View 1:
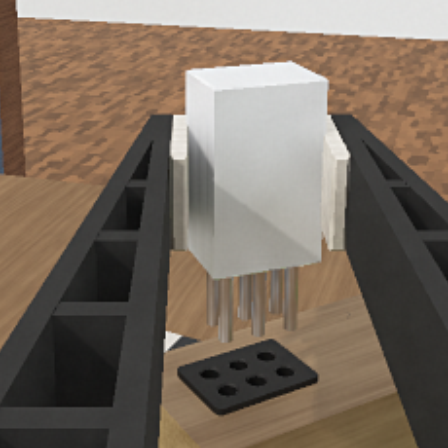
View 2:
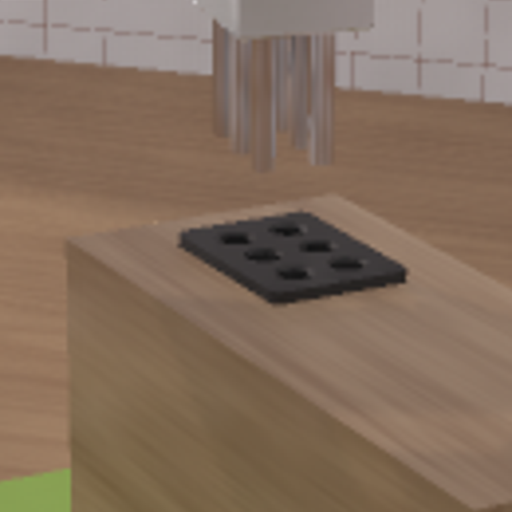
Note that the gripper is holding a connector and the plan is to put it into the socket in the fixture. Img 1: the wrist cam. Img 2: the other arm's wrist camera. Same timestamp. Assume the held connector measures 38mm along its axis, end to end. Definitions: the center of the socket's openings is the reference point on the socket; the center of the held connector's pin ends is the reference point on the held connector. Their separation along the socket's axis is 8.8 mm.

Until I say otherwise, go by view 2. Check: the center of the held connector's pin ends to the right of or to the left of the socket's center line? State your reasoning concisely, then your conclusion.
Bottom at (272, 148), socket at (290, 250)
Gap along the axis ≈ 8.8 mm
Pushed straight in, it lands at (270, 251)
Its miss has a component of 20.6 px to the left
Scale that way ≈ 11.88 px/mm
Offset = 20.6 / 11.88 = 1.7 mm
=> Left

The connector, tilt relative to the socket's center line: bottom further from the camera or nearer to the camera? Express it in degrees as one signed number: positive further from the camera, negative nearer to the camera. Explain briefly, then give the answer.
Bottom at (272, 148)
10 mm back along its center line: (273, 25)
If it were straight, that would be at (274, 24)
The difference has a component of 0.1 px nearer to the camera
At about 3.14 px/mm, that's 0.1 / 3.14 = 0.0 mm
Its tail end leans asin(0.0 / 10) = 0° that way
=> 0

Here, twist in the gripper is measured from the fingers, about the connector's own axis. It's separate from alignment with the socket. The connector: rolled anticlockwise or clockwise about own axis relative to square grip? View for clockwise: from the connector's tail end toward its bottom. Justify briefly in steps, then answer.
Across its bottom, its midline runs from (234, 151) to (309, 144)
Square in the fingers, that would run from (232, 148) to (311, 148)
So it's rolled about 19° anticlockwise
=> Anticlockwise

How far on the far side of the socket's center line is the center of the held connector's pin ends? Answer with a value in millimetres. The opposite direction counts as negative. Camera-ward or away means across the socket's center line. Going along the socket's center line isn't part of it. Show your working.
View 2: bottom at (272, 148), socket at (290, 250)
View 1: bottom at (251, 325), socket at (247, 371)
Let g be the gap along the axis, d the offset away from view 2's camera, and s the offset to the right in view 2
s ≈ -1.7 mm
In view 2 it looks 8.2 mm out along the axis: 0.95 g + 0.31 d = 8.2
In view 1 it looks 0.5 mm across the axis (right is positive): -1.0 d - 0.07 s = 0.5
Solving: g = 8.8 mm, d = -0.4 mm
=> -0.4

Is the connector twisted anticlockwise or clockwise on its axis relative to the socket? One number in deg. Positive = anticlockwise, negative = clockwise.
-10

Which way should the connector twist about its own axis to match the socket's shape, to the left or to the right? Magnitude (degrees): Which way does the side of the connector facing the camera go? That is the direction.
10 degrees right

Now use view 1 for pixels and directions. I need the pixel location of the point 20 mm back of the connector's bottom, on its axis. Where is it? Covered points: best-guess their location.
(253, 198)

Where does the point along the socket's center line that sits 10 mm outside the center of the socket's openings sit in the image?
(248, 311)

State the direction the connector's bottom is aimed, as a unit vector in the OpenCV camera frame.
[0.00, 0.97, 0.26]

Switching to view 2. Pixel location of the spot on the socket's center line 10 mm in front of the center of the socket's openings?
(293, 132)

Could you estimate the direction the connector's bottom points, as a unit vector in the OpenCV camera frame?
[0.01, 0.85, 0.53]

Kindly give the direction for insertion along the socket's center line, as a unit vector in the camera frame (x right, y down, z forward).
[0.01, 0.85, 0.52]

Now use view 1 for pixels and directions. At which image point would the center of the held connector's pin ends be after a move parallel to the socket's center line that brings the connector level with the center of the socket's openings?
(250, 377)
